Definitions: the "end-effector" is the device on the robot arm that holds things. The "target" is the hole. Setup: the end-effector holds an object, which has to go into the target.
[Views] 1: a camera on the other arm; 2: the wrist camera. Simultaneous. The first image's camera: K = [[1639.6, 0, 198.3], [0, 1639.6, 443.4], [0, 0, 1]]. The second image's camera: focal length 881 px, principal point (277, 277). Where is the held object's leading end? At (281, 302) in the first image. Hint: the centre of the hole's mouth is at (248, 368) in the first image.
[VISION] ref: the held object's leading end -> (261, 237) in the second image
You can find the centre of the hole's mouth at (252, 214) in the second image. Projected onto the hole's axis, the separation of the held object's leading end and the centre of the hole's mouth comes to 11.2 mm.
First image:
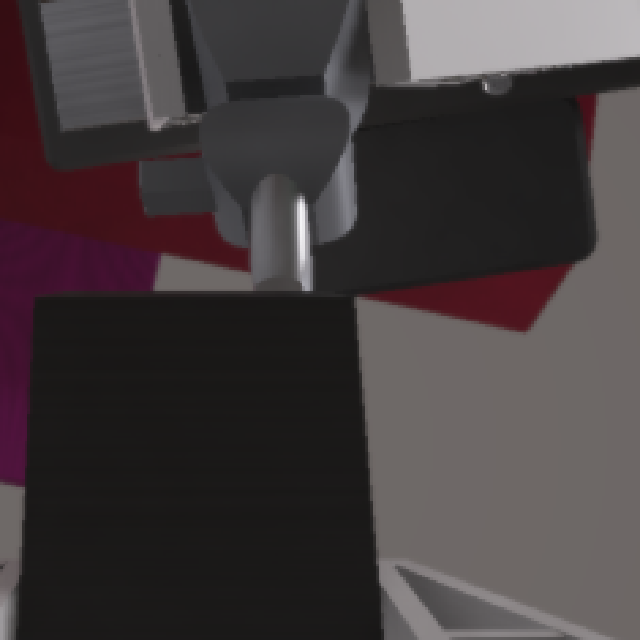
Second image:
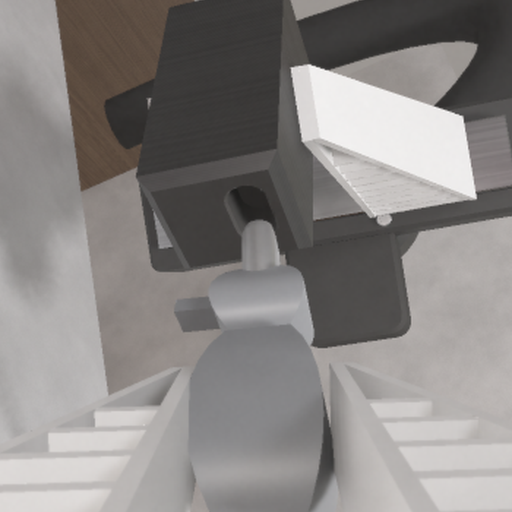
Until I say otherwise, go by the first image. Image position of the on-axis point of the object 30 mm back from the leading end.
(278, 44)

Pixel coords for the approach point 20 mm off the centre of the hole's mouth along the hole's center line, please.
(242, 195)

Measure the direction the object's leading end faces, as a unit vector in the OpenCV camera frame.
[-0.01, 0.90, -0.43]

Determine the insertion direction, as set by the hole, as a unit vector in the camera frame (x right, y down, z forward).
[0.01, 0.84, -0.55]

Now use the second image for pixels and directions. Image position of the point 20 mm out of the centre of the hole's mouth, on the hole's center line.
(246, 301)

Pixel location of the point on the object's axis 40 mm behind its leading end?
(267, 470)

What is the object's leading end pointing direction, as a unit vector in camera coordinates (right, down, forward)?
[-0.03, -0.83, 0.56]

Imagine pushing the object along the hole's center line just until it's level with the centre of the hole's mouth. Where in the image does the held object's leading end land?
(263, 190)

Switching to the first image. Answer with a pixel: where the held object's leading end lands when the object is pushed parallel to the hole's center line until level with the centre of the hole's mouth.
(286, 401)

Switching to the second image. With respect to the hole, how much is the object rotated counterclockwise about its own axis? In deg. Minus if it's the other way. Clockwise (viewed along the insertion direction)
-8

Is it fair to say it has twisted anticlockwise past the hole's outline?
No

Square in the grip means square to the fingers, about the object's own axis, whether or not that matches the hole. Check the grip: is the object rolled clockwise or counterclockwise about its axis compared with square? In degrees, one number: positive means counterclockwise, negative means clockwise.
8

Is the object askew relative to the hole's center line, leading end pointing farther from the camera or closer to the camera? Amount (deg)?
closer, 7°

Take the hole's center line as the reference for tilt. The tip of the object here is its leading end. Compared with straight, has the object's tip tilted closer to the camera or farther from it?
Closer to the camera.

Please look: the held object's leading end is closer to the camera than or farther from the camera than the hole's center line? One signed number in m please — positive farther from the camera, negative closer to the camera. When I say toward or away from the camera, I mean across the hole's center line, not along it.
-0.0059

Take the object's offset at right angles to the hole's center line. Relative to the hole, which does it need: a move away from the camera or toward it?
away

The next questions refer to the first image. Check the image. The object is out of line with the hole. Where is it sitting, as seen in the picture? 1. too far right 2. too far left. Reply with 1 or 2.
1
